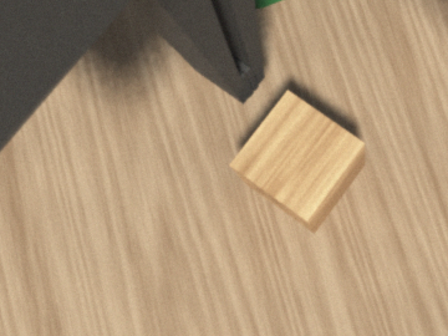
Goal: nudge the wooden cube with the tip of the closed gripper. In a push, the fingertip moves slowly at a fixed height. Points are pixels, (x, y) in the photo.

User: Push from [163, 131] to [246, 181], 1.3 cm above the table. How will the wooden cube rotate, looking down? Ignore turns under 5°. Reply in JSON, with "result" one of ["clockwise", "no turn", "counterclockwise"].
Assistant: {"result": "counterclockwise"}
